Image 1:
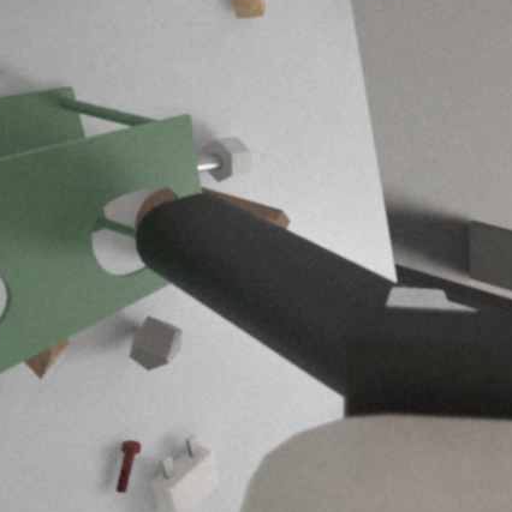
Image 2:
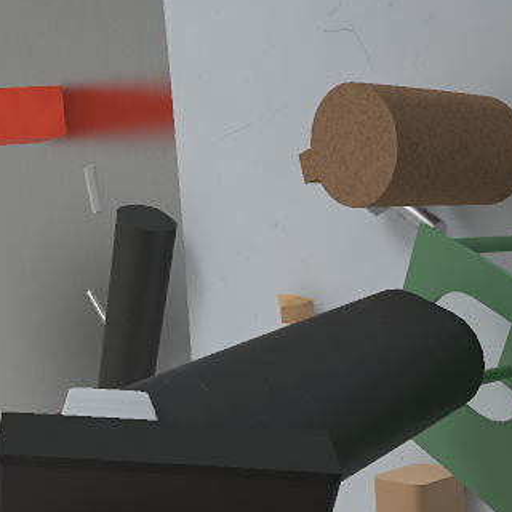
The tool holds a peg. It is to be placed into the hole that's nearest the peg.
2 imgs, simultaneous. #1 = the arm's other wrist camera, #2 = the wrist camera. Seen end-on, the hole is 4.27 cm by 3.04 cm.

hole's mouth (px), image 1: (142, 231)
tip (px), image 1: (187, 233)
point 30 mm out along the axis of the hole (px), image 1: (204, 251)
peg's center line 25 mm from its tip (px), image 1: (227, 256)
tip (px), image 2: (419, 349)
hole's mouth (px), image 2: (473, 356)
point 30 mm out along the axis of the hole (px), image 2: (399, 371)
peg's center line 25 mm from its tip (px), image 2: (370, 372)
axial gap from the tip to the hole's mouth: 14.6 mm
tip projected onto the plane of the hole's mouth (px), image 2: (454, 342)
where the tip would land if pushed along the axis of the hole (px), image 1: (159, 224)

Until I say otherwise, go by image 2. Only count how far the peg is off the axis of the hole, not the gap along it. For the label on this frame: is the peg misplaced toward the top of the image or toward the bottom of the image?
Top

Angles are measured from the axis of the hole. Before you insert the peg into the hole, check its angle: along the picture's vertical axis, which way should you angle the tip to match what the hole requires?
Down

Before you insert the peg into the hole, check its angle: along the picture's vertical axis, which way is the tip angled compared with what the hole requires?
Up

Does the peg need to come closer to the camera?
Yes.

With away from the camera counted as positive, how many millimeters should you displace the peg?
-6.2 mm

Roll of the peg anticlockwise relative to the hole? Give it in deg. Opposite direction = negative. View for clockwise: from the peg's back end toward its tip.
1

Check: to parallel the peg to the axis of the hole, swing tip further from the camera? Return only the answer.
no

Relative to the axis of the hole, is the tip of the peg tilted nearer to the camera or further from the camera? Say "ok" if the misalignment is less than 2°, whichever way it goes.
further

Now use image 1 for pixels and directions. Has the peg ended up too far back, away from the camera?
Yes

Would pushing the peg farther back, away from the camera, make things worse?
Yes
